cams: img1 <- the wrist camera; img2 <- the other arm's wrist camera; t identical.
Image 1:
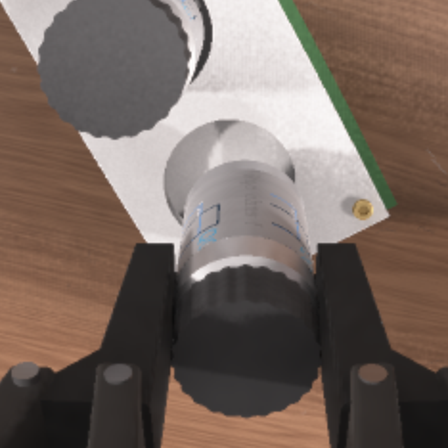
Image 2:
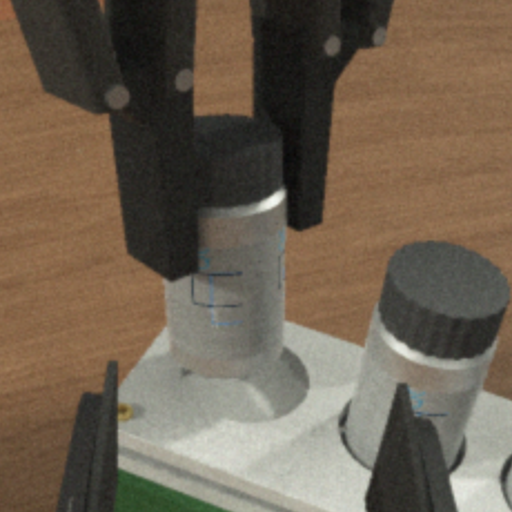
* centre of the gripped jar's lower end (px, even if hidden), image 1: [244, 210]
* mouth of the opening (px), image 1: [229, 184]
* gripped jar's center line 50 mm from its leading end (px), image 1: [245, 331]
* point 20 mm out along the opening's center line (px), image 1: [228, 209]
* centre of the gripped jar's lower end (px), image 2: [226, 349]
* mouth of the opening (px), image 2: [245, 376]
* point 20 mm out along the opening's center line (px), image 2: [252, 318]
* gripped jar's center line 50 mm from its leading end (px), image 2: [221, 173]
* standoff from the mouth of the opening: 8.0 mm
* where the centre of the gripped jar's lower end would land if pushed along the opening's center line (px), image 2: [224, 372]
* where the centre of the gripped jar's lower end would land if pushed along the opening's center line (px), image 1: [244, 200]

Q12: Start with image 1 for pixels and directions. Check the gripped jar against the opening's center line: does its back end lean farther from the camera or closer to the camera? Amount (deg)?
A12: farther, 9°

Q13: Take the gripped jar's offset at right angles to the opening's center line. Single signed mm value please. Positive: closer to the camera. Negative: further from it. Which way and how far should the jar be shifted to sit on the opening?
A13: 4.4

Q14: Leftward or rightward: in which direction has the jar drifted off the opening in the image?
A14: Rightward

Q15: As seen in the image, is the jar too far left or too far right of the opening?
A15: Too far right

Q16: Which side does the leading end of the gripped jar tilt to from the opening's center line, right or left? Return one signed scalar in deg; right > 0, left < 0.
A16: 0

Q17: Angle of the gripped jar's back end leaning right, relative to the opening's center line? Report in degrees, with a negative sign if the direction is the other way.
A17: 0

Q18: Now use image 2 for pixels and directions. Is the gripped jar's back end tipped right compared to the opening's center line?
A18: no

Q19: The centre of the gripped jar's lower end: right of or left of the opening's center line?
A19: left

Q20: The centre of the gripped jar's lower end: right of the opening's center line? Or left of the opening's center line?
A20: left
